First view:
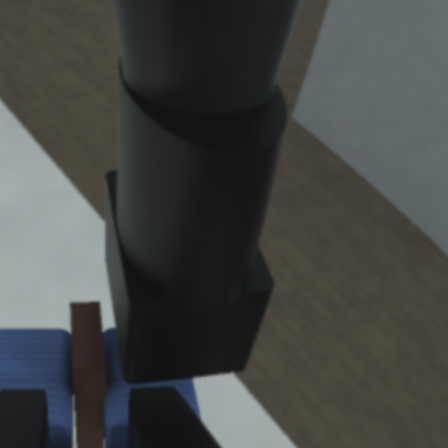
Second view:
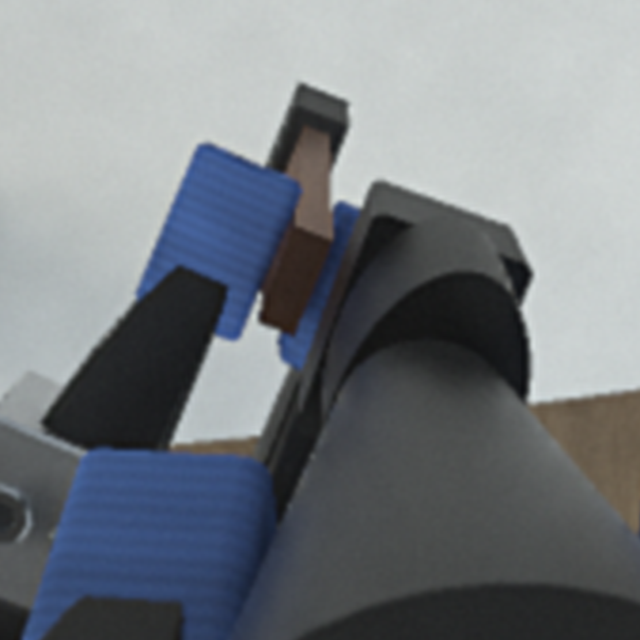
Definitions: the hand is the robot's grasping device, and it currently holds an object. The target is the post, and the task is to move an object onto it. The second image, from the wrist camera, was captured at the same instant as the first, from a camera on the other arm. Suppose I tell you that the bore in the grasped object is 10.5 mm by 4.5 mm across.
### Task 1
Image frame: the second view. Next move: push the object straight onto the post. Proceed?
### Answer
No. Shift the object 10 mm to the left and 3 mm nearer to the camera. Then push it straight on.
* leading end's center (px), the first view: [171, 310]
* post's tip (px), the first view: [87, 333]
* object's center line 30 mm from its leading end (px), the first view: [198, 73]
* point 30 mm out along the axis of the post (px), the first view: [85, 91]
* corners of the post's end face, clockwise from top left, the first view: [69, 302], [100, 301], [106, 366], [72, 368]
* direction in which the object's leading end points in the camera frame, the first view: [0.01, 0.76, 0.65]
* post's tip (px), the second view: [294, 282]
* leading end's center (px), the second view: [406, 302]
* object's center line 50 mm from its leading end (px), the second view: [443, 564]
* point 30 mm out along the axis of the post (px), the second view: [286, 395]
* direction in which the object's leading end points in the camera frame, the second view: [-0.13, -0.20, 0.97]
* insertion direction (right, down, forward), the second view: [-0.16, -0.18, 0.97]
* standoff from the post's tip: 1 mm
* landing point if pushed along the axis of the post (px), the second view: [406, 300]
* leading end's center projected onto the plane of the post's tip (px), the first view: [170, 314]
